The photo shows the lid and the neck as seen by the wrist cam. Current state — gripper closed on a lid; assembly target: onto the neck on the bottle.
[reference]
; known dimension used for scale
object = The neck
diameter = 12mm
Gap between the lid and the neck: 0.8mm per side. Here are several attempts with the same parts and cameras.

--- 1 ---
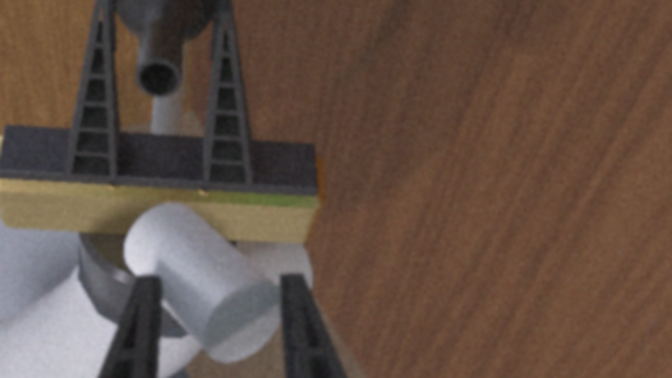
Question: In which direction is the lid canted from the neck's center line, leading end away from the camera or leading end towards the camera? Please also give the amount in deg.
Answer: 16° away
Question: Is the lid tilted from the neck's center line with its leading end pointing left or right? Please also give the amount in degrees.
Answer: 30° left
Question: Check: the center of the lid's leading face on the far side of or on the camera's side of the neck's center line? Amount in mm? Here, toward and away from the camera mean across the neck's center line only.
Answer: 5.1 mm to the camera's side
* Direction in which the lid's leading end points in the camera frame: [-0.54, -0.50, 0.68]
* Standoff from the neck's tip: 62.1 mm

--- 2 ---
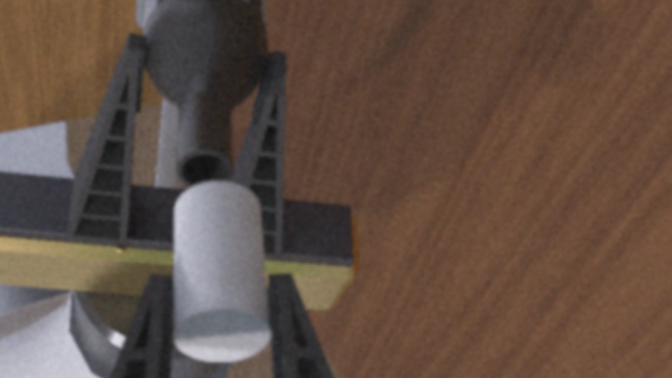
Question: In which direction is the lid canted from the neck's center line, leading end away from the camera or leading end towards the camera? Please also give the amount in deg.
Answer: 2° towards
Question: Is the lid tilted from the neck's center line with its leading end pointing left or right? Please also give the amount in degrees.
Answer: 1° left
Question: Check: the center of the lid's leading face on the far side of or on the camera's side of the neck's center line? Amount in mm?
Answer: 1.1 mm to the camera's side
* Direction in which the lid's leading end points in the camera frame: [-0.04, -0.78, 0.62]
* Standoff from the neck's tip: 12.2 mm

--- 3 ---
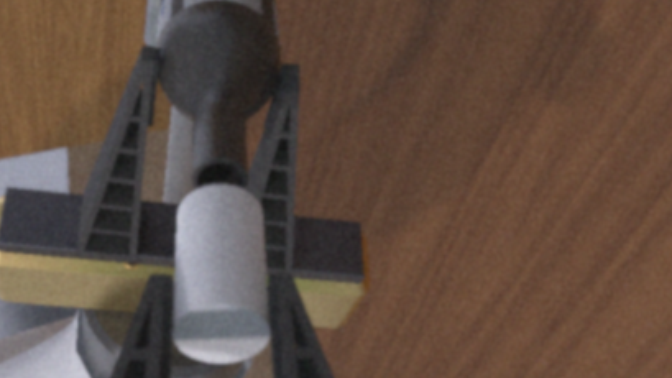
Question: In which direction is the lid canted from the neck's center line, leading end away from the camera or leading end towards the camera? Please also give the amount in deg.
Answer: 0°
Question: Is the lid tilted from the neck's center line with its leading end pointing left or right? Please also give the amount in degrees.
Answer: 0°
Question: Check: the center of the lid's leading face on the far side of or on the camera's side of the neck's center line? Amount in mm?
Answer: 0.0 mm
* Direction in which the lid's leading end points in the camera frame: [-0.02, -0.74, 0.67]
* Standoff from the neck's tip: 10.2 mm

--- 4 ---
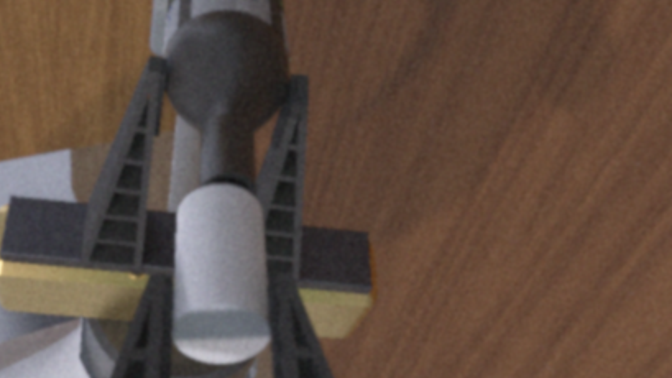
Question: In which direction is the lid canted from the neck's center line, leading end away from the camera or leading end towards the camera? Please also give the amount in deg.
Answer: 0°
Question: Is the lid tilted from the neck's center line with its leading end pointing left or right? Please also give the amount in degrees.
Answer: 0°
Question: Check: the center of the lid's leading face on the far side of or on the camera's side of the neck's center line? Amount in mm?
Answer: 0.1 mm to the far side
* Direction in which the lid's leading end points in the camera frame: [-0.02, -0.74, 0.67]
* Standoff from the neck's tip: 5.7 mm

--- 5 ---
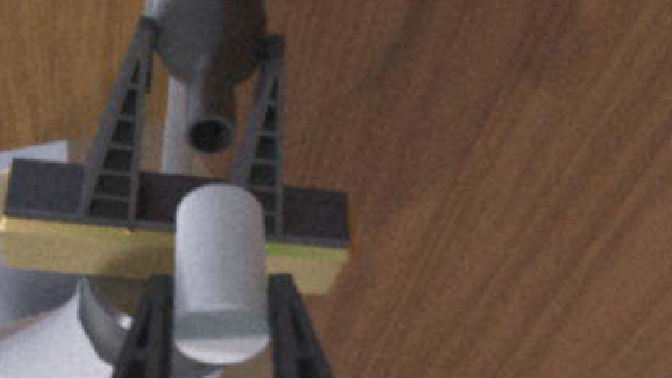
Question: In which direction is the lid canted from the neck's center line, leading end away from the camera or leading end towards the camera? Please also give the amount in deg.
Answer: 0°
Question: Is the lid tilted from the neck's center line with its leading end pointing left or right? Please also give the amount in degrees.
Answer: 0°
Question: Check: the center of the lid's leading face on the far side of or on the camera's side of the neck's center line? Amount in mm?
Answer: 3.5 mm to the camera's side
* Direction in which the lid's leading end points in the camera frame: [-0.02, -0.74, 0.67]
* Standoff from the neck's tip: 29.2 mm

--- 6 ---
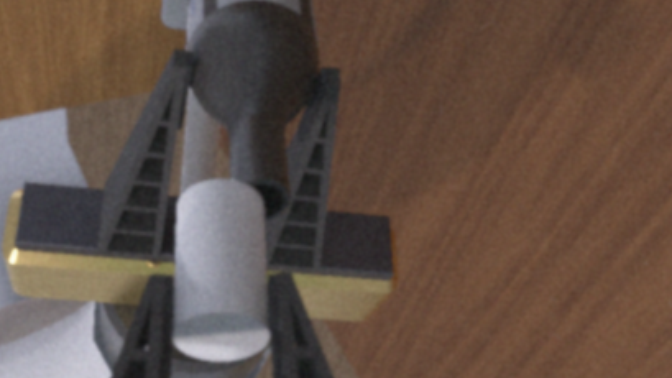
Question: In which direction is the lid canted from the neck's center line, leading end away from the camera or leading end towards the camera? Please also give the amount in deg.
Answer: 3° towards
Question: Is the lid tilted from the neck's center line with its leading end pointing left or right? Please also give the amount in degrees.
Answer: 0°
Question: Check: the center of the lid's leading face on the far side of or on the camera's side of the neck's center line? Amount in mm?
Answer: 0.5 mm to the far side
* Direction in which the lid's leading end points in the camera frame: [-0.01, -0.81, 0.58]
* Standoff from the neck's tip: 0.6 mm

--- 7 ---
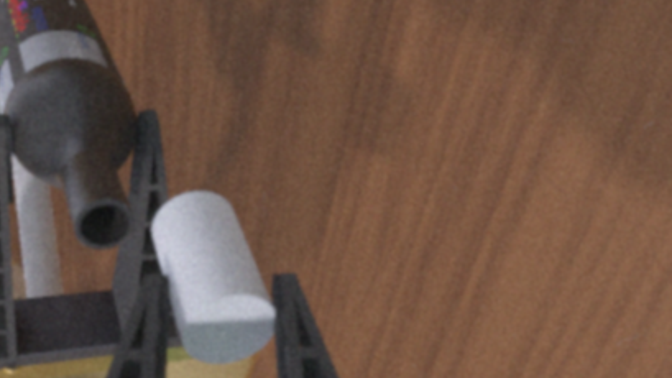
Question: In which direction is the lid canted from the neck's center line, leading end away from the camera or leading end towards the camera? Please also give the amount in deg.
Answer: 3° towards
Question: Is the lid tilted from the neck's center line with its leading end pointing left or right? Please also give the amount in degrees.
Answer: 4° right
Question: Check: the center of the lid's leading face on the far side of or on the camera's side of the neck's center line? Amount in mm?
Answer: 6.3 mm to the far side
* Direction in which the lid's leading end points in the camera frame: [-0.25, -0.65, 0.72]
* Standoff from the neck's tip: 2.0 mm
